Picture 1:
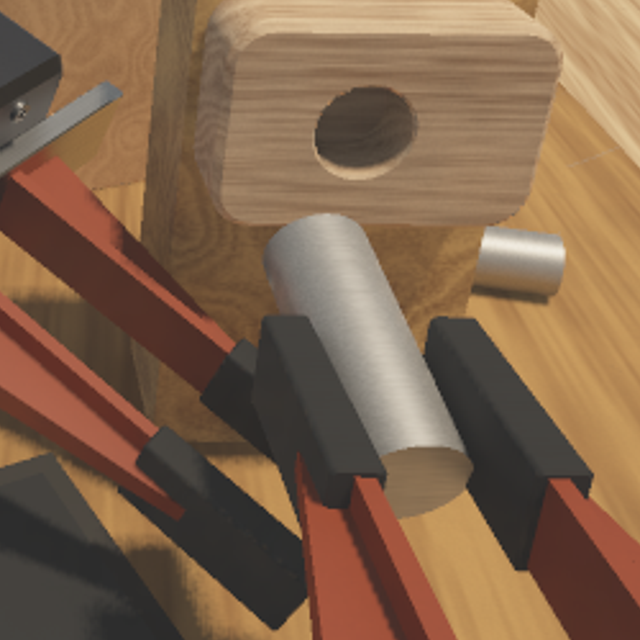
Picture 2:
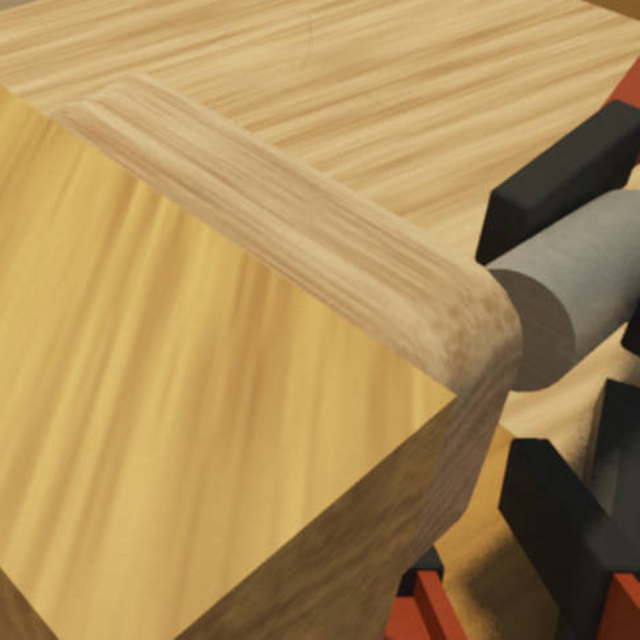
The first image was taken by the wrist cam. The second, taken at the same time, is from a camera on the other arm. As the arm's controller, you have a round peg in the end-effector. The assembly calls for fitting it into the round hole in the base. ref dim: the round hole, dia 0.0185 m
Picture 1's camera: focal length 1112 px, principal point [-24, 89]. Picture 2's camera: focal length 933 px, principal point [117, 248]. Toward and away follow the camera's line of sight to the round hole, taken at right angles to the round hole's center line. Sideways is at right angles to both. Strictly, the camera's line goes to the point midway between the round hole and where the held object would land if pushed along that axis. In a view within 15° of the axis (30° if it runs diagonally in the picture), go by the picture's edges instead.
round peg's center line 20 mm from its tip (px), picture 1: [352, 344]
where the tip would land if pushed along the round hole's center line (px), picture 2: [393, 427]
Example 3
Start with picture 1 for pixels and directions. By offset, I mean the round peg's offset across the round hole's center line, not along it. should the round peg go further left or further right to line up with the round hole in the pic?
further right
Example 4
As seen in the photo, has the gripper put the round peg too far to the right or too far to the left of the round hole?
It has put it too far to the left.
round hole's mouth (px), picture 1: [365, 133]
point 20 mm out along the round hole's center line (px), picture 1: [403, 185]
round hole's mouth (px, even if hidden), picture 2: [308, 302]
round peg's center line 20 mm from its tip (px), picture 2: [570, 286]
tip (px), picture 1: [314, 251]
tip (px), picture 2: [508, 331]
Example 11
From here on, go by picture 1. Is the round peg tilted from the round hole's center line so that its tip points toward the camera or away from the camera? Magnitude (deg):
toward, 13°
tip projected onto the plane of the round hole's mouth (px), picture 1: [277, 182]
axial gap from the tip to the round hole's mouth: 24.4 mm
